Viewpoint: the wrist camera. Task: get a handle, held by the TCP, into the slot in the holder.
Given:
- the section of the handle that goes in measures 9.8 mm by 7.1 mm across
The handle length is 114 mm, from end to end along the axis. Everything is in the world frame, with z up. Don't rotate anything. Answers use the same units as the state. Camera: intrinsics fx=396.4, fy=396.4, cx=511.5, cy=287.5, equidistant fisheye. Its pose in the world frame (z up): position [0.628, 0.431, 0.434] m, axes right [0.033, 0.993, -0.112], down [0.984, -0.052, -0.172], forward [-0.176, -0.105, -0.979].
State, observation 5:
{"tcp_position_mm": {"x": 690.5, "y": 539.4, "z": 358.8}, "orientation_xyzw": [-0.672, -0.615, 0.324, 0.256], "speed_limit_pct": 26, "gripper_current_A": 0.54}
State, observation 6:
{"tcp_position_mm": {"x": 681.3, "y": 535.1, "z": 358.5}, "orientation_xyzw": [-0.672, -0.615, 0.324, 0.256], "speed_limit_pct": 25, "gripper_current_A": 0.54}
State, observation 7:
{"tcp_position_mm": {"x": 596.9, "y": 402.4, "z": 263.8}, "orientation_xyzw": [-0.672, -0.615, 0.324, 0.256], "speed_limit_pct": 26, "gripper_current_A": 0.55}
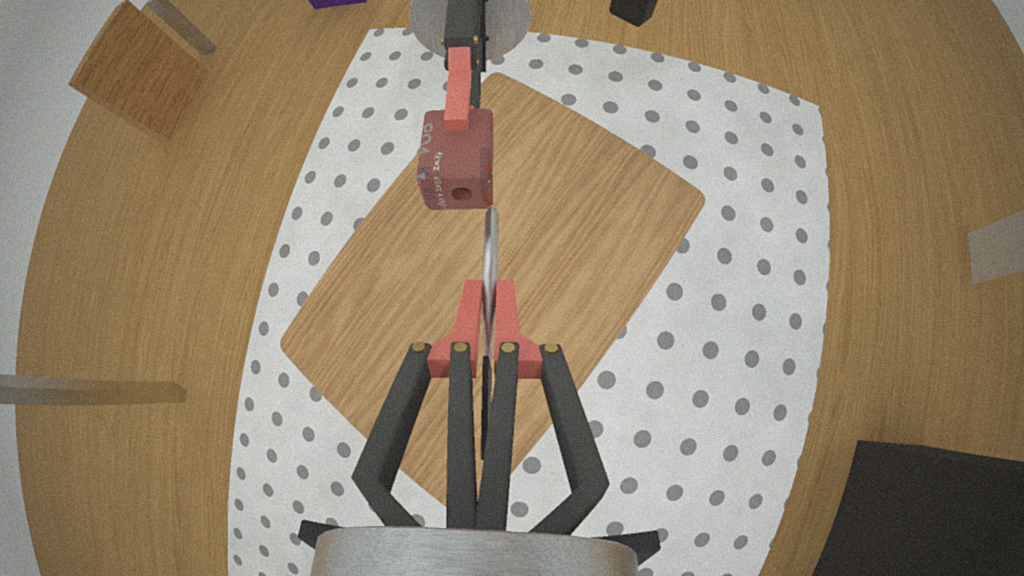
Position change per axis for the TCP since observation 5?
{"x": -93.6, "y": -137.0, "z": -95.0}
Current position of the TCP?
{"x": 596.9, "y": 402.4, "z": 263.8}
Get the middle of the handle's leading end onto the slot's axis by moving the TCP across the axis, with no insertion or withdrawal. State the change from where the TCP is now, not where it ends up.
{"x": -1.9, "y": -11.7, "z": 14.9}
